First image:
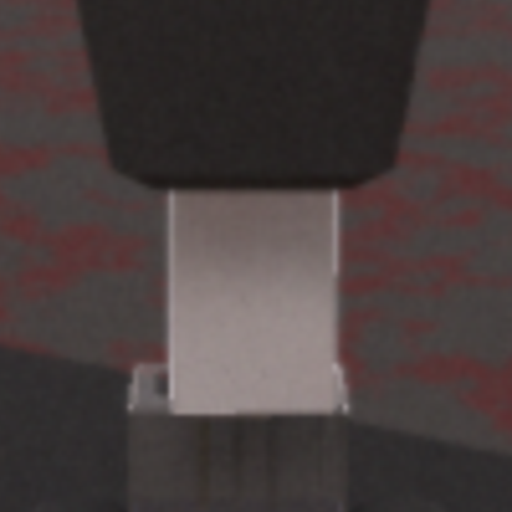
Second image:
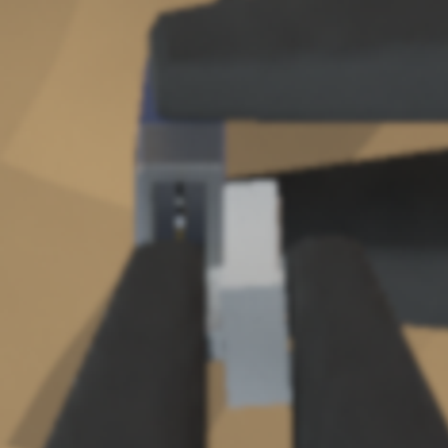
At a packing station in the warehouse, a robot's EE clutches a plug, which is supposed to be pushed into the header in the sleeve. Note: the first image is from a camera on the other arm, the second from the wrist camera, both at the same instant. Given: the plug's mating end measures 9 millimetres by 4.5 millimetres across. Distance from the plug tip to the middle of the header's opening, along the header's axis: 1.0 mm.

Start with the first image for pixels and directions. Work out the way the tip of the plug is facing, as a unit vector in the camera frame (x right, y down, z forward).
[0.00, 0.99, 0.17]
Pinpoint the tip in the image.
(251, 404)
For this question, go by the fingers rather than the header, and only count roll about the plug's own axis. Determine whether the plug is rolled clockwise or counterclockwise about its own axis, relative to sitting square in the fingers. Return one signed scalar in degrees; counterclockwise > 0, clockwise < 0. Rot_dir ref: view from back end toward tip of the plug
+3
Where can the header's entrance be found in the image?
(238, 383)
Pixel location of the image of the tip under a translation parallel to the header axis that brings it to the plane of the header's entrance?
(251, 422)
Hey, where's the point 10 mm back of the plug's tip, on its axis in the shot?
(251, 229)
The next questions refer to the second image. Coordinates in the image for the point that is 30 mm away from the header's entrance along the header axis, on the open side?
(167, 432)
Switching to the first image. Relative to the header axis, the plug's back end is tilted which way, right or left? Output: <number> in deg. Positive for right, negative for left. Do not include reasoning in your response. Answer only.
0
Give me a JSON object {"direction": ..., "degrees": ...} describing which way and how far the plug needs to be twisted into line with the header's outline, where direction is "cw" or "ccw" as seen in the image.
{"direction": "cw", "degrees": 4}
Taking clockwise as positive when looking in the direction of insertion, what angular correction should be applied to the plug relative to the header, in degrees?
4°
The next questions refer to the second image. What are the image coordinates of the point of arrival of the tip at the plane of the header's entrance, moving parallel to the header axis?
(252, 221)
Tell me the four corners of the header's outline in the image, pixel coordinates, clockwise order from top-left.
(150, 181), (207, 180), (207, 278), (151, 278)
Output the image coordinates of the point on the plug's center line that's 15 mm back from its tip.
(255, 319)
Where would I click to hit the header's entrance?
(179, 230)
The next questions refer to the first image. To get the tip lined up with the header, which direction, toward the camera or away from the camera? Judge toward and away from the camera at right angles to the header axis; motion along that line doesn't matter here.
Away
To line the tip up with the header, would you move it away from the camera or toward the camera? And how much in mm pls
Away, 7 mm
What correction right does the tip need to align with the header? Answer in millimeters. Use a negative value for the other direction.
-1
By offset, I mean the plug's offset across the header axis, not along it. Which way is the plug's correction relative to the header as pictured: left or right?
Left
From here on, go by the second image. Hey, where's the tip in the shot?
(253, 227)
